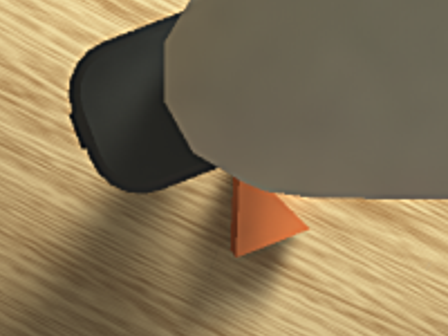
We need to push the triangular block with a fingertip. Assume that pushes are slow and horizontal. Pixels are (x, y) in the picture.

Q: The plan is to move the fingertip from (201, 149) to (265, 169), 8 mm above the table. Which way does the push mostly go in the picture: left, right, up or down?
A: right

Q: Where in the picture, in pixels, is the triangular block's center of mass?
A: (258, 212)

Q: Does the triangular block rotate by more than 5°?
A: Yes
